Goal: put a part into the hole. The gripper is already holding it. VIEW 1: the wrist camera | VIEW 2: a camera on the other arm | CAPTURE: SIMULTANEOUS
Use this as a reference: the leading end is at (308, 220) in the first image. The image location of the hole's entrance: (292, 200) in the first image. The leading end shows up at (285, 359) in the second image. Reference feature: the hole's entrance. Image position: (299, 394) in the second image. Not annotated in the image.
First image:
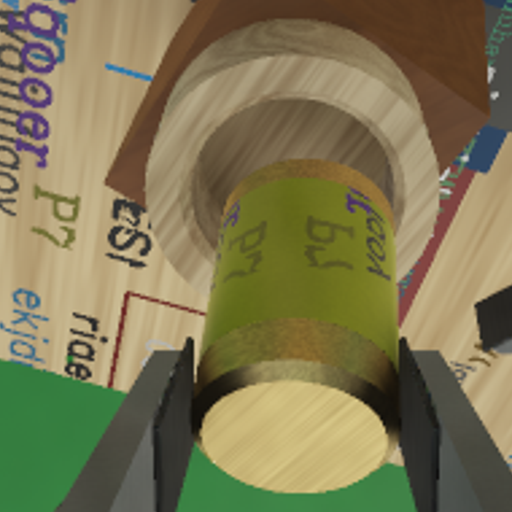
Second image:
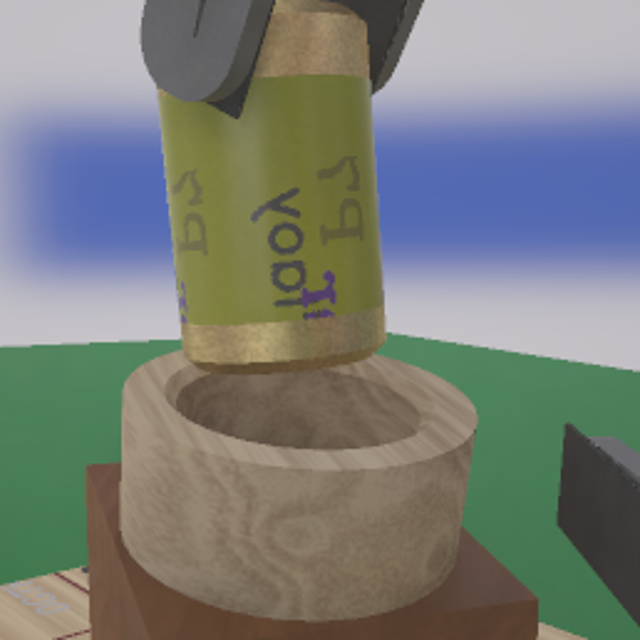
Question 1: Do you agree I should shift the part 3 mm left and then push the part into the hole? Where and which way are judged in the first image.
No. Swing the part's rear end 3.2° right and 13.1° closer to the camera, pivoting on its leading end. Then make that move, and push it straight in.
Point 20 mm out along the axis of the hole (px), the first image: (292, 252)
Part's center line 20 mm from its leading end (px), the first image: (303, 299)
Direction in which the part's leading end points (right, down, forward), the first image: [0.05, -0.70, 0.71]
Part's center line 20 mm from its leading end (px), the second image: (274, 225)
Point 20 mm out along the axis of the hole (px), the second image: (310, 268)
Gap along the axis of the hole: 6 mm
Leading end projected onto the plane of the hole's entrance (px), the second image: (282, 397)
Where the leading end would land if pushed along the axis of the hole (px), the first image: (308, 205)
